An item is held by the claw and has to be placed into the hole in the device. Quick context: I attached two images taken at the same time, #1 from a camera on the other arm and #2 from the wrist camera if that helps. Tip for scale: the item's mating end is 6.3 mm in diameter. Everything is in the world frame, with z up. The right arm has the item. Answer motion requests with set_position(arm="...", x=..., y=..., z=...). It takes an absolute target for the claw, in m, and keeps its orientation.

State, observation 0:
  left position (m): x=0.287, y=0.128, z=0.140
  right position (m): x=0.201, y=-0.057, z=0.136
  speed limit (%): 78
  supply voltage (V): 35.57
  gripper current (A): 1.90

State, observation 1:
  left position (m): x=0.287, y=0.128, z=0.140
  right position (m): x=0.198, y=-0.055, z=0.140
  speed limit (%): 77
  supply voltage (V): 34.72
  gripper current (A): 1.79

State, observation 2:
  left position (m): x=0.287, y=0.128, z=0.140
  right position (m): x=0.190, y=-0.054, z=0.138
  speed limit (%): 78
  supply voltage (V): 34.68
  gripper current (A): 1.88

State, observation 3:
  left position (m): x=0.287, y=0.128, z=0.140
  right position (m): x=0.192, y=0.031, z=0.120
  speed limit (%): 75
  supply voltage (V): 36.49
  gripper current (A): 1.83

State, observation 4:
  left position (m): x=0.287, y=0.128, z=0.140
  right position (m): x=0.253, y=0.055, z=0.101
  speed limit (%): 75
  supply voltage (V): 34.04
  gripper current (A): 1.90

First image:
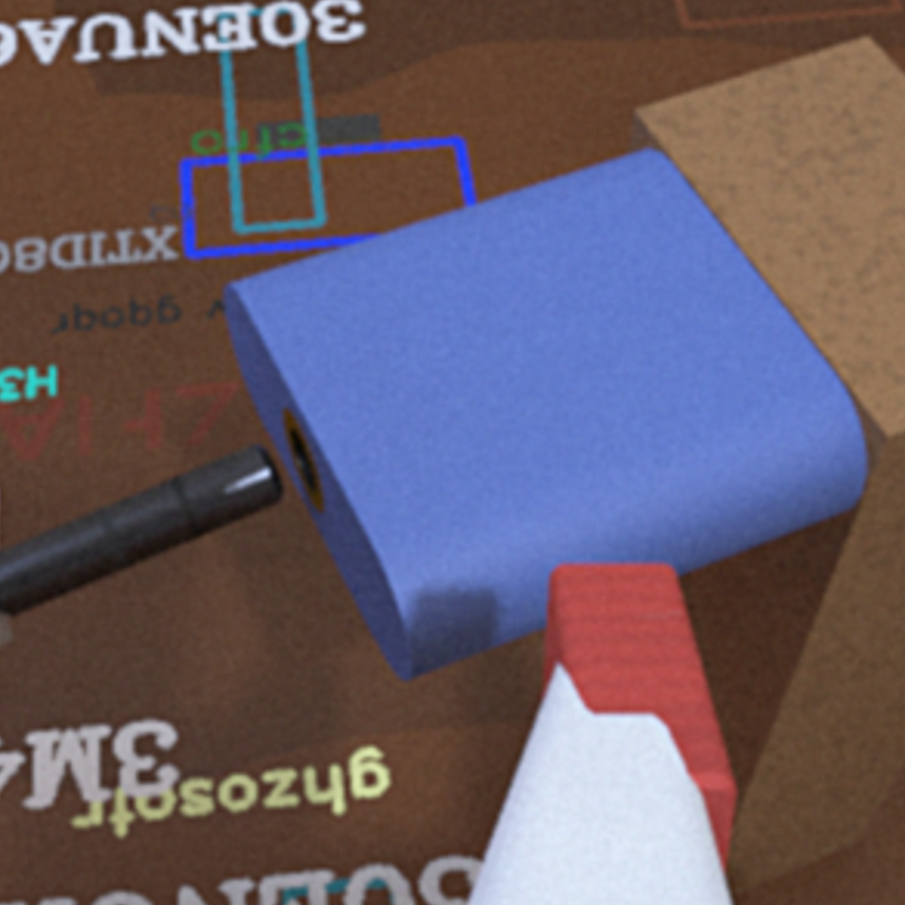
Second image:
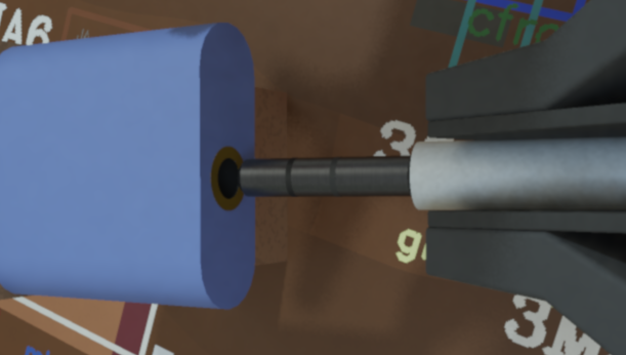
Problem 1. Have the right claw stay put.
set_position(arm="right", x=0.253, y=0.055, z=0.101)
